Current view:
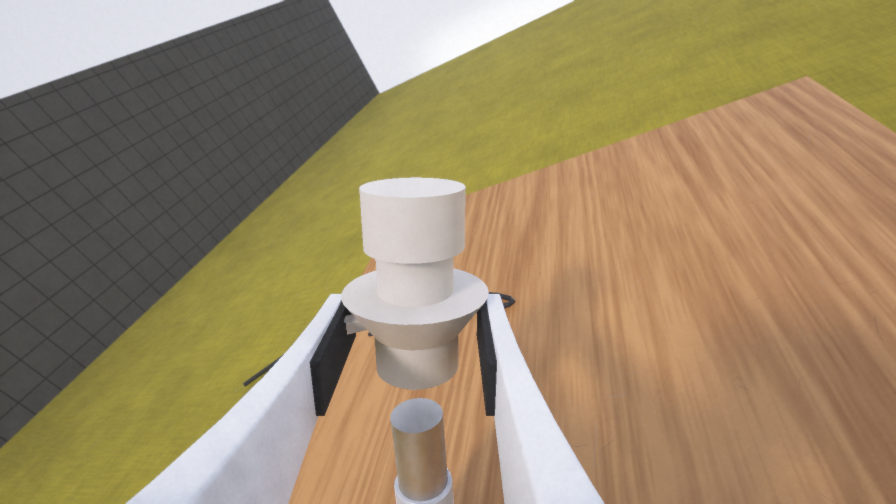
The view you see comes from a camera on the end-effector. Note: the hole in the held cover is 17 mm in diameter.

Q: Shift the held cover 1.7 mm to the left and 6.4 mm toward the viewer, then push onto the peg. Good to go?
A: No. Swing the held cover's rear end 3° to the left, pivoting on its leading end. Then make that move, and guide it straight on.
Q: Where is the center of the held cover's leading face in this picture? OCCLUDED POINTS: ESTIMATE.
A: (417,365)
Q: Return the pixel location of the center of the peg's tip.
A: (416,414)
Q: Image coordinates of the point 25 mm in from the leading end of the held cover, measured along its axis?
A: (415,289)
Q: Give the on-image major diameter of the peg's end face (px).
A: 53
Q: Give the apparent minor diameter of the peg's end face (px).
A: 34
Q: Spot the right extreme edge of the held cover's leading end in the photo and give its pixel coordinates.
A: (457,362)
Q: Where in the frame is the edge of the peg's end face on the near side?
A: (418,432)
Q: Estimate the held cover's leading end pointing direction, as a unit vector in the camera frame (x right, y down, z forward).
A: [0.00, 0.94, 0.33]
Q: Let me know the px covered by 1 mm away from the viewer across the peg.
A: 2.2
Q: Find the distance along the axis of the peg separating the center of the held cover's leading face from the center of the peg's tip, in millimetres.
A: 12.7
